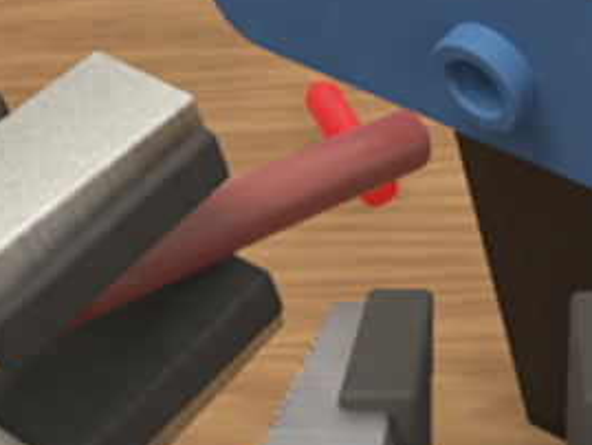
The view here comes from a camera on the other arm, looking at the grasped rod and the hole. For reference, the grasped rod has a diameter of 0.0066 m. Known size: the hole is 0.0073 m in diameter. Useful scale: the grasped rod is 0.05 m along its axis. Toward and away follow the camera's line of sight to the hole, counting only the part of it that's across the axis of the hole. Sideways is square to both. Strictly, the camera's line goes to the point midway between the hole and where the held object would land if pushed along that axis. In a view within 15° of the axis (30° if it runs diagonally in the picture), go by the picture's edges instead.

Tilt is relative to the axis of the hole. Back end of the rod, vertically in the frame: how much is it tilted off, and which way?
15°, up
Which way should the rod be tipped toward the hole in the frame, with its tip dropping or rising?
rising
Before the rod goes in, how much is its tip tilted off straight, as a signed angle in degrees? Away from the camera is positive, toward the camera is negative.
+15°
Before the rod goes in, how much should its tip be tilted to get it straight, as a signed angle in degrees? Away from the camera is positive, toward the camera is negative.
-15°
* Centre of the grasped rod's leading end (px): [410, 138]
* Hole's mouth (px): [473, 89]
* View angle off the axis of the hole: 59°
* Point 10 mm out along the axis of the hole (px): [416, 145]
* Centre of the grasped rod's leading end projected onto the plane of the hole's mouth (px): [472, 78]
